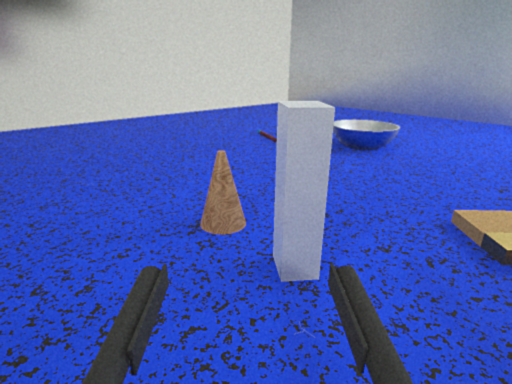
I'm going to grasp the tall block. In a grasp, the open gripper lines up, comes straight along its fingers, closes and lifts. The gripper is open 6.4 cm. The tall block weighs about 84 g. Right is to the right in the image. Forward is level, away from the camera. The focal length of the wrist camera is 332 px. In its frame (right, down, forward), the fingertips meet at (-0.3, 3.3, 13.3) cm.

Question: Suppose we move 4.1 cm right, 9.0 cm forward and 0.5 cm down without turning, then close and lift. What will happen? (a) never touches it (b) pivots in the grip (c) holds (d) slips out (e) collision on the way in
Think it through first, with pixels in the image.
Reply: Open fingertips: (264, 199) and (361, 199)
Their height above the table: 5.2 cm
Way in: clear.
The fingers overlap it by 1.8 cm from their tips.
Width at the pads: 2.7 cm
Once gripped, the pads press on it head-on.
Weight: about 84 g
Center of mass: (299, 193)
The pads can hold that.
Answer: c

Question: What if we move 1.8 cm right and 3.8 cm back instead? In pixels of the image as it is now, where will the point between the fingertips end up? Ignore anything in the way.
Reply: (308, 352)

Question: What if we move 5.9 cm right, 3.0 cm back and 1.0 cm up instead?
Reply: (439, 307)
